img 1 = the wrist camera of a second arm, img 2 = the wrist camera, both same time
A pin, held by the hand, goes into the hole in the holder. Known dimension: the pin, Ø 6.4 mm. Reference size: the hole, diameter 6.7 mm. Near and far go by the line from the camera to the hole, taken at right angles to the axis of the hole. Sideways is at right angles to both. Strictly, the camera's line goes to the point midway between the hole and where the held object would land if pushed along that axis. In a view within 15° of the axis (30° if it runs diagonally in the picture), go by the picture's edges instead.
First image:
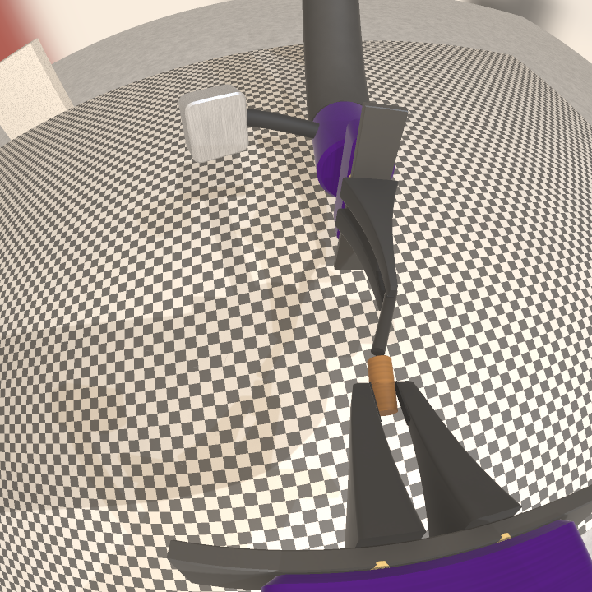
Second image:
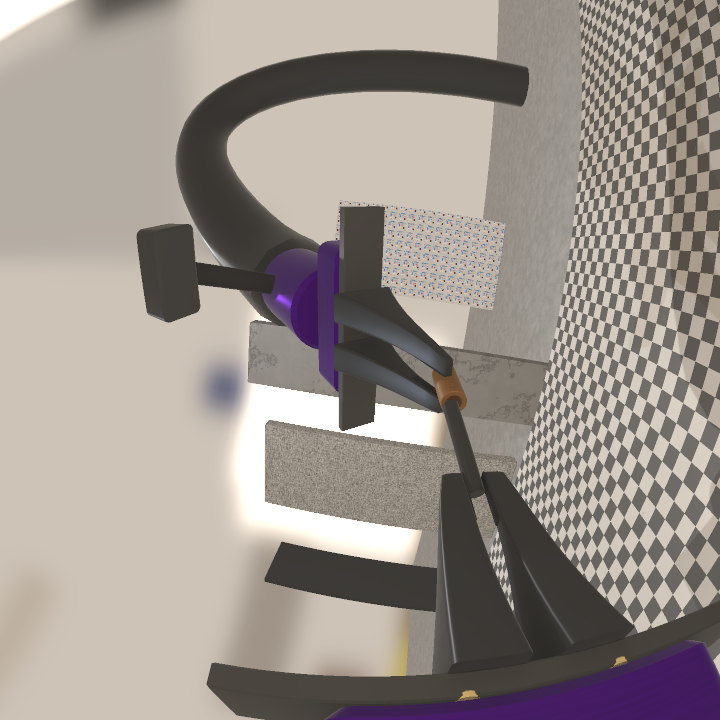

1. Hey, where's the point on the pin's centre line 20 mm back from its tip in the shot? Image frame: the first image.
(385, 318)
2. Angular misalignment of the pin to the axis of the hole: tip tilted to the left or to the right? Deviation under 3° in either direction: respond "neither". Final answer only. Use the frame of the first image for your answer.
left
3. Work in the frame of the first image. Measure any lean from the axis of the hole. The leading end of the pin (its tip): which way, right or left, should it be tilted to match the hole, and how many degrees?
Right, 17.2°
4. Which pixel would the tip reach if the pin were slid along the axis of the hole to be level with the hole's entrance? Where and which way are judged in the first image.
(378, 357)
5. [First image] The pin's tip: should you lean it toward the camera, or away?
away
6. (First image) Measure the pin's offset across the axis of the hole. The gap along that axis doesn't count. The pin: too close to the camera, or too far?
Too close
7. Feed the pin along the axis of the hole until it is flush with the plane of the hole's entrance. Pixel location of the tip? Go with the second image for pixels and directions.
(448, 401)
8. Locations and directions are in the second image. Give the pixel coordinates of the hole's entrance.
(453, 402)
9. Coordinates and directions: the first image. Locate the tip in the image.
(377, 352)
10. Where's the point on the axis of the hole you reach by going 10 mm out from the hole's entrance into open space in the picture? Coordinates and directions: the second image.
(458, 417)
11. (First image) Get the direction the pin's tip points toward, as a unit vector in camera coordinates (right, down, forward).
[-0.34, 0.71, -0.62]
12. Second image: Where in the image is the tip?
(449, 404)
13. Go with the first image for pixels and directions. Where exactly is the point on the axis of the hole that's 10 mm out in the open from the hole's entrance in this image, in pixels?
(376, 339)
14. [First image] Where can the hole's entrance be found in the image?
(379, 359)
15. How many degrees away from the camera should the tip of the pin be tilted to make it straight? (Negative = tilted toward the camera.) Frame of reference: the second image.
21.6°
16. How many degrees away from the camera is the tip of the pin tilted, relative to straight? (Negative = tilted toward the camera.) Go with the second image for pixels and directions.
-21.6°
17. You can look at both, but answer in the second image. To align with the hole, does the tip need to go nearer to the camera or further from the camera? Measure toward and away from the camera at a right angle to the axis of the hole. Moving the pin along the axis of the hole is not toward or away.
further
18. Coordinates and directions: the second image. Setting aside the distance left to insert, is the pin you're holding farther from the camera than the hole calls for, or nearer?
Nearer
